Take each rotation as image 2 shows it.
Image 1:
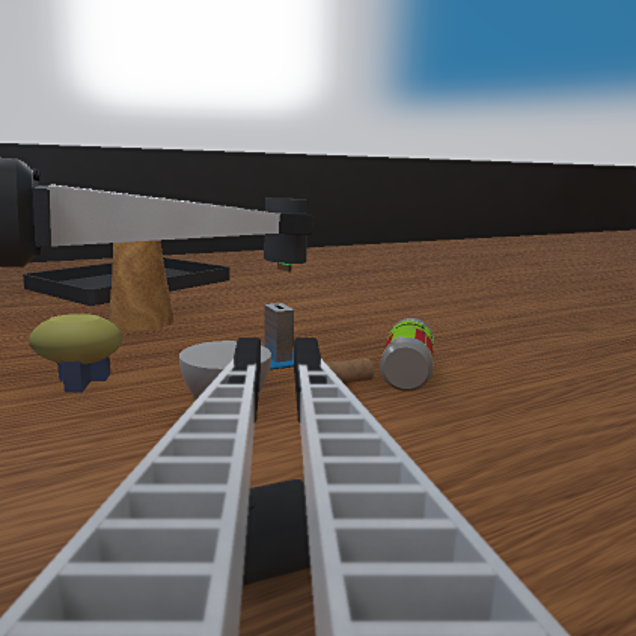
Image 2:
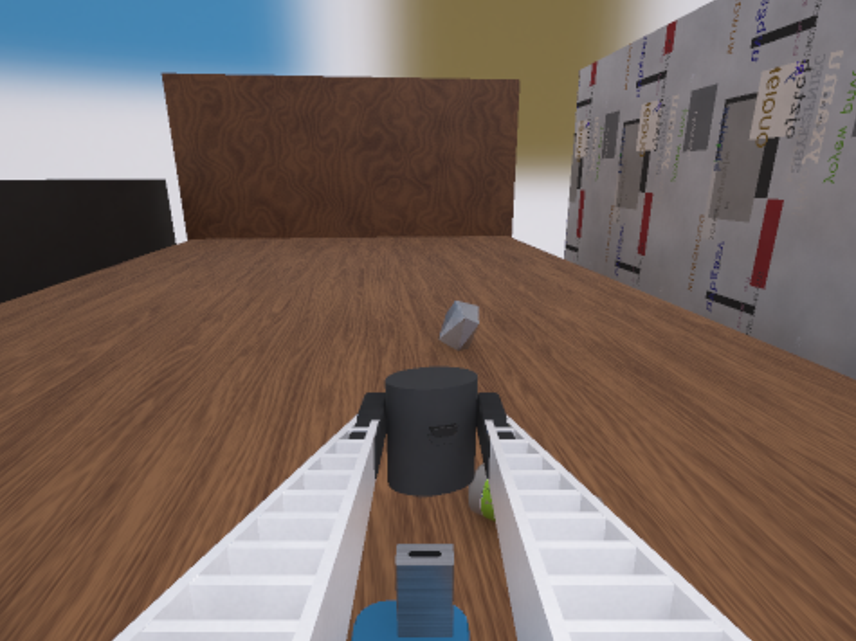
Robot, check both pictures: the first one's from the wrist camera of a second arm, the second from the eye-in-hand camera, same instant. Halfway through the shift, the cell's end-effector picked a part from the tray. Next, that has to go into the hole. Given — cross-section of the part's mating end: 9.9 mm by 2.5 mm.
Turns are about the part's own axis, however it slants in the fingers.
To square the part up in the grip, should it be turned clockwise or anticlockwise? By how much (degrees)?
Clockwise, 18 deg
